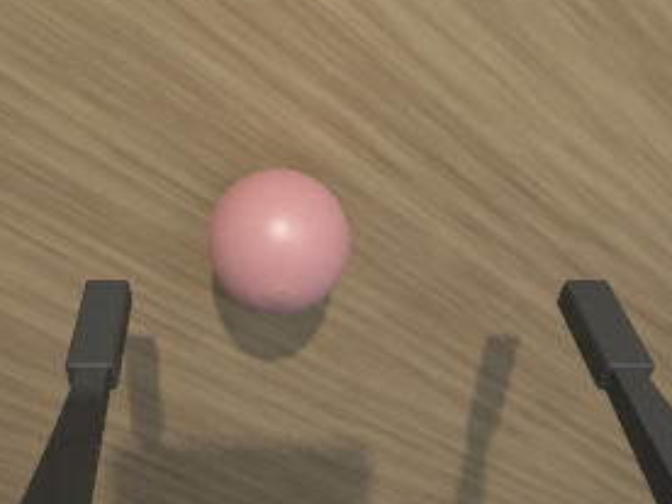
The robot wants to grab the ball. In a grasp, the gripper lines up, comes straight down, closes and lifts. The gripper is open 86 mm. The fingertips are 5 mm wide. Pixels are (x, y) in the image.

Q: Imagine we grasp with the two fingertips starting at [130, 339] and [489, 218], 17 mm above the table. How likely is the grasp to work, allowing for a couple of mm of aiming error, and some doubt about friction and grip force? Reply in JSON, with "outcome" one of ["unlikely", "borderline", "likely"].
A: {"outcome": "borderline"}
